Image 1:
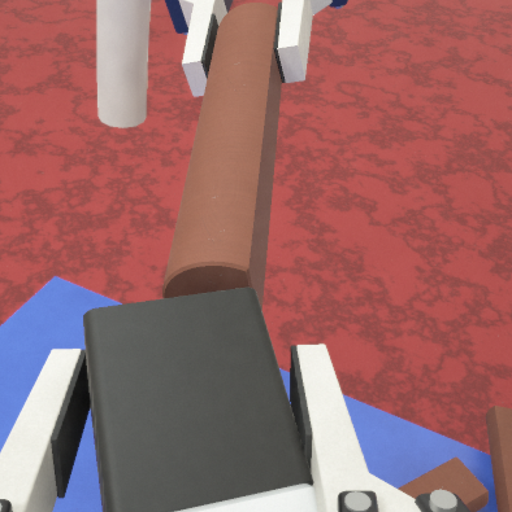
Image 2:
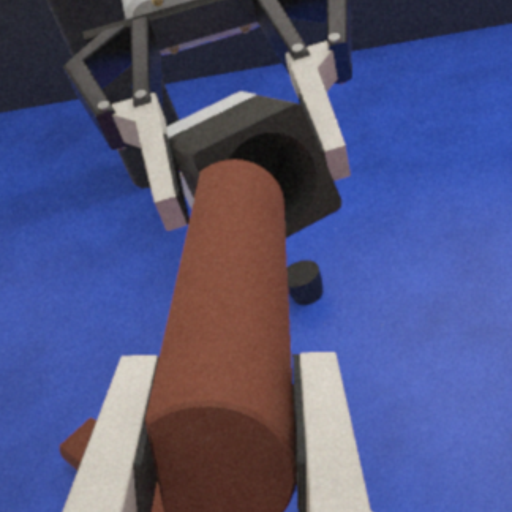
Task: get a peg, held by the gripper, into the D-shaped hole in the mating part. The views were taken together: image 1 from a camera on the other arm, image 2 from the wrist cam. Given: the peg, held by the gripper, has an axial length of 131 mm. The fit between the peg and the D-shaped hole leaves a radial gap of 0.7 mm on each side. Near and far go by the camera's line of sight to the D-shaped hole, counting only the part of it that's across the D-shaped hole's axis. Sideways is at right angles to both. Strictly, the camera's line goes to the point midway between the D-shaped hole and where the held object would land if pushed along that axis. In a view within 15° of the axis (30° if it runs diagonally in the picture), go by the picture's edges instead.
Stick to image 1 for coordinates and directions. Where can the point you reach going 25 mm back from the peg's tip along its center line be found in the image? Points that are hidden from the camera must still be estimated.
(230, 233)
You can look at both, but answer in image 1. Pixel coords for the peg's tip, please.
(221, 301)
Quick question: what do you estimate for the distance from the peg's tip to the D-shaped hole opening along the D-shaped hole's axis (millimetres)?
8.5
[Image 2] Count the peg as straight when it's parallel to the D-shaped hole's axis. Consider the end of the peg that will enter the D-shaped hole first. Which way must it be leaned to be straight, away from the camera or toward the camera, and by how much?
Toward the camera, 8.1°
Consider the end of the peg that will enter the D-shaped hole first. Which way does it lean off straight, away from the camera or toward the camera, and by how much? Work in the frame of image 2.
Away from the camera, 8.1°
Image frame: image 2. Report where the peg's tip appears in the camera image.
(234, 205)
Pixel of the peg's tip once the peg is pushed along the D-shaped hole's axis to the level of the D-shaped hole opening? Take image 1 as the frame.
(228, 329)
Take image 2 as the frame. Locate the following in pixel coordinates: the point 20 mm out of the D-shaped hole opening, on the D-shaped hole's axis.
(288, 191)
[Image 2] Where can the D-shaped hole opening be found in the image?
(270, 181)
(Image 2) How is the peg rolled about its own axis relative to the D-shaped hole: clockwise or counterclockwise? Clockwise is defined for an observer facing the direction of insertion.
clockwise
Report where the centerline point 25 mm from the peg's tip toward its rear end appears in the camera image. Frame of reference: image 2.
(231, 237)
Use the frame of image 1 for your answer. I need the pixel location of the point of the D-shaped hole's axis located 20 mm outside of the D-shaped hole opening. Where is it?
(154, 275)
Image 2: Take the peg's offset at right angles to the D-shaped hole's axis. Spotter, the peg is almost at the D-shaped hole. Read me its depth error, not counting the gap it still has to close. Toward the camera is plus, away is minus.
+9.2 mm
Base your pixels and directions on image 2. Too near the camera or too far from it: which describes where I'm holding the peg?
Too near the camera.
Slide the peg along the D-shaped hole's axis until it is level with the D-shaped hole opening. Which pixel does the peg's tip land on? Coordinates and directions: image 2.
(228, 201)
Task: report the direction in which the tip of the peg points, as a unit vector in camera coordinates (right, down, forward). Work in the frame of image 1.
[-0.09, 0.71, -0.70]
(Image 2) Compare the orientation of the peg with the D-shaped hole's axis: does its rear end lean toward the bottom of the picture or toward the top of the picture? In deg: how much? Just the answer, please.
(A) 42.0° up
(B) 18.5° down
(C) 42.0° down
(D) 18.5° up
B
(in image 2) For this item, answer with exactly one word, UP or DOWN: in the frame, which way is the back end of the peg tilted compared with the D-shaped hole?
DOWN
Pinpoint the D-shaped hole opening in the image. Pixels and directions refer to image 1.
(167, 339)
